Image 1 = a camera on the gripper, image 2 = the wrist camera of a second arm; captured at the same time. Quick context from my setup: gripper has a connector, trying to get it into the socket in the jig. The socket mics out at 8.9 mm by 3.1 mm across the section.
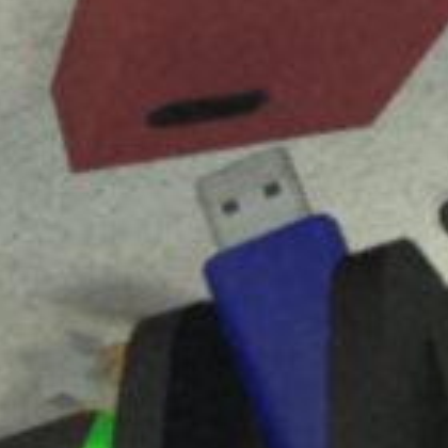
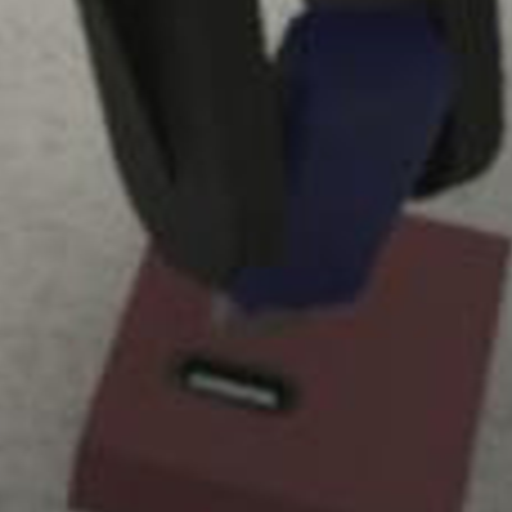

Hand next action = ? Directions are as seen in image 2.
Tilt the connector's rear end 5° to the left and 2° further from the camera, pivoting on its tip. Twist it 27° clockwise, as seen from its rear end. Shift the connector 0.0009 m to the left and 0.0011 m nearer to the camera. Then guide it straight in.

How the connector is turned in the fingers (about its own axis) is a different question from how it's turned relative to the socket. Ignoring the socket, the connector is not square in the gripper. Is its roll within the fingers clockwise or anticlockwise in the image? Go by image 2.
Clockwise

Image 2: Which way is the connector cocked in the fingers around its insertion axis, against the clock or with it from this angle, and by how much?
With the clock, 17°
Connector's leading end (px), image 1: (239, 165)
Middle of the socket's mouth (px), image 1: (208, 109)
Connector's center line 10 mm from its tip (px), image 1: (282, 277)
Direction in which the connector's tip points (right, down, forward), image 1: [-0.36, -0.89, 0.27]
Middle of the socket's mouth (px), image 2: (234, 382)
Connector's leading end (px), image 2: (259, 325)
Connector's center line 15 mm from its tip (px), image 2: (312, 195)
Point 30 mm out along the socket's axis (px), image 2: (303, 95)
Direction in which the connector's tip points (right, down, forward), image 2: [-0.13, 0.60, 0.79]
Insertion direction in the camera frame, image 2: [-0.05, 0.65, 0.76]
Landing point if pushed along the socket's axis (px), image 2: (247, 374)
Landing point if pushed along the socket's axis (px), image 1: (220, 101)
